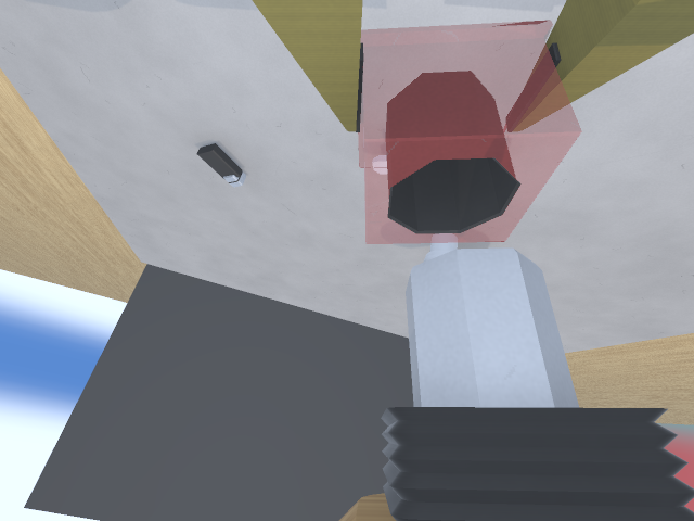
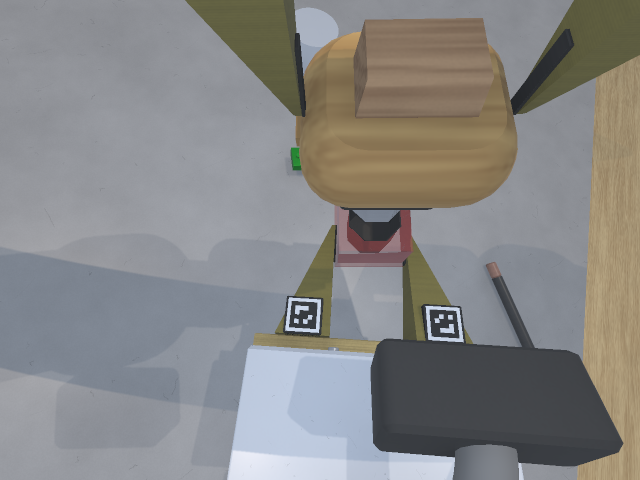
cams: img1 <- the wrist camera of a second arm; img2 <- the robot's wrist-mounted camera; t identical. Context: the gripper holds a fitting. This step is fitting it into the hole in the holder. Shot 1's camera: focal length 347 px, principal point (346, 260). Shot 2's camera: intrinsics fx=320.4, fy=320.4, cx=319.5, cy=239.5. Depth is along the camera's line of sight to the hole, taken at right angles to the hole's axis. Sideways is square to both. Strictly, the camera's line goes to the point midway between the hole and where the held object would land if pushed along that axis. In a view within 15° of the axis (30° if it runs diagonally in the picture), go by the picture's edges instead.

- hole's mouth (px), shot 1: (449, 202)
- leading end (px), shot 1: (467, 276)
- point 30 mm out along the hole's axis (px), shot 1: (471, 347)
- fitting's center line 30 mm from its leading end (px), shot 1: (497, 454)
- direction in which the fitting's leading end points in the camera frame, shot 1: [0.01, -0.89, 0.45]
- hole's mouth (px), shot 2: (374, 216)
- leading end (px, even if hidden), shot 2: (375, 198)
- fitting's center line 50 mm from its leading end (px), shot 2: (399, 127)
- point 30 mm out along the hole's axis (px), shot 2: (385, 188)
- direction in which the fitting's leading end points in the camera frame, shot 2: [0.02, 0.29, 0.96]
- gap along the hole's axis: 15.8 mm
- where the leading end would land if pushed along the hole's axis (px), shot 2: (370, 211)
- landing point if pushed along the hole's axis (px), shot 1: (456, 208)
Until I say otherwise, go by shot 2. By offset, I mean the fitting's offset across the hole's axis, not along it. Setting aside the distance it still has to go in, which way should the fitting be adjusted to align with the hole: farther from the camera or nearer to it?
Nearer
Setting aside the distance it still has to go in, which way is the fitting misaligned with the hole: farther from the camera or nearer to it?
Farther
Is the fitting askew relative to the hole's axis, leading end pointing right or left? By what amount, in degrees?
0 degrees
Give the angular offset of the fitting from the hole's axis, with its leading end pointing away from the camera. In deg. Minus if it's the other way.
0
